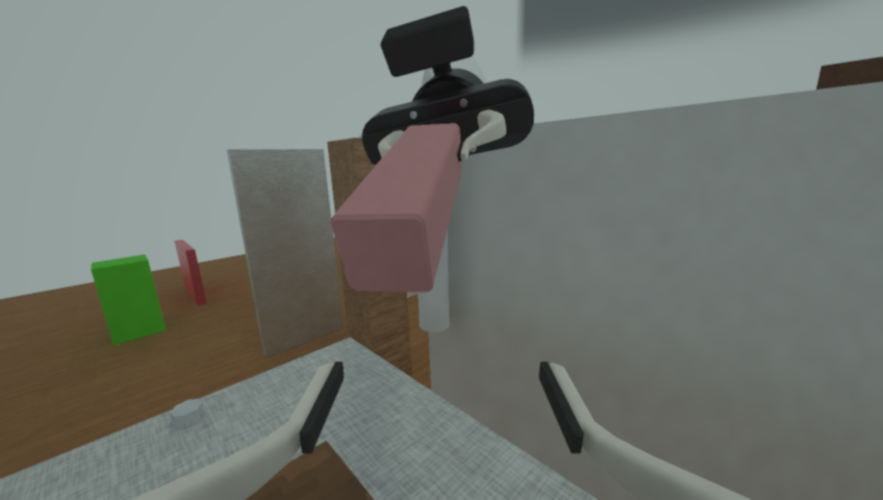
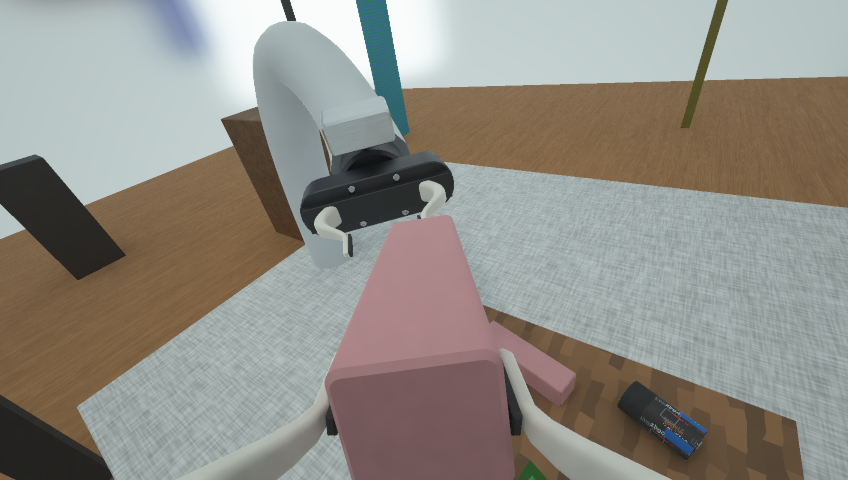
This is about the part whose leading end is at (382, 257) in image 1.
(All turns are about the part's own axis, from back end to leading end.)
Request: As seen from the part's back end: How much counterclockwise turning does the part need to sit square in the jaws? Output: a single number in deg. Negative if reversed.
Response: -9.1
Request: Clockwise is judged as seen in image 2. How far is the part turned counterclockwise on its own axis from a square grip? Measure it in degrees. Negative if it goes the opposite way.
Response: 9.1
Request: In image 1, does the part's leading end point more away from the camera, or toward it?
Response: toward
